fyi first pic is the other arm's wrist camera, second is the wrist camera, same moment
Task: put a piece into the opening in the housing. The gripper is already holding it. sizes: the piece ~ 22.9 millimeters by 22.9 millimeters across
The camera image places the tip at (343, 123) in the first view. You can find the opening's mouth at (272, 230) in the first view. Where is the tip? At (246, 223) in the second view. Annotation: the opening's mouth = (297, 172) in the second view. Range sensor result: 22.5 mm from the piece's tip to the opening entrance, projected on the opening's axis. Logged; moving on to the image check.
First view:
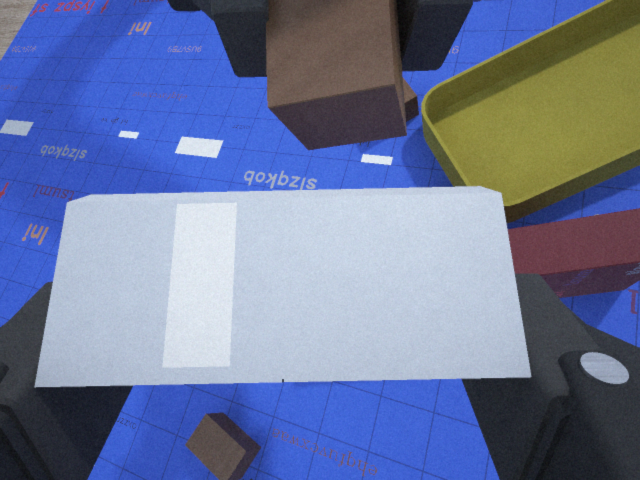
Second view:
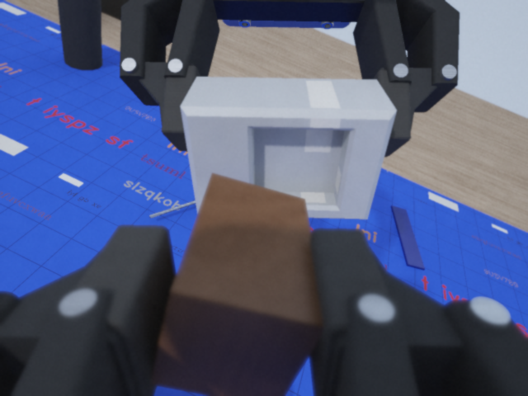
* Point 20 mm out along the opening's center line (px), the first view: (273, 134)
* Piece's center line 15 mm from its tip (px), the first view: (340, 54)
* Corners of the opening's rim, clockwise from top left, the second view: (251, 130), (351, 132), (337, 208), (253, 205)
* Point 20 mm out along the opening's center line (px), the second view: (301, 216)
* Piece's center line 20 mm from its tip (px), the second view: (240, 280)
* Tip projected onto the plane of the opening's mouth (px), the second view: (252, 173)
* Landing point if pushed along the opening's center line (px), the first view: (348, 230)
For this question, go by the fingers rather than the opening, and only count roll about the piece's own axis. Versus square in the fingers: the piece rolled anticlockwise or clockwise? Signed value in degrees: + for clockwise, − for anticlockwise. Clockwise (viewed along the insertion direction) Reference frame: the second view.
17
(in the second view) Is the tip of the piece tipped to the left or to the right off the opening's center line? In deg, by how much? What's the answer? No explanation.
Left, 1 degree
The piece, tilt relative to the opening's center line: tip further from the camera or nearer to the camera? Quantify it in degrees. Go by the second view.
Further, 9 degrees
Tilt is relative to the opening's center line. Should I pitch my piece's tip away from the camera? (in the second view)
No.
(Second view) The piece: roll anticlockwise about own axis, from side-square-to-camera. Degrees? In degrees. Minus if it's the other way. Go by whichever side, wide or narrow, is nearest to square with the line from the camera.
-10
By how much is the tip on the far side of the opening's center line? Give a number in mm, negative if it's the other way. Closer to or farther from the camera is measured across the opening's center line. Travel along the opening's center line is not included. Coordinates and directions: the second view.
1
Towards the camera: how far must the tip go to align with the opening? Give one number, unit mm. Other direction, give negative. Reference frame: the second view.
1
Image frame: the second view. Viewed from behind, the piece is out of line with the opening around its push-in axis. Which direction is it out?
Clockwise
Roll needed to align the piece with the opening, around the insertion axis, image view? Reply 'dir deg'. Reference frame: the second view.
ccw 17
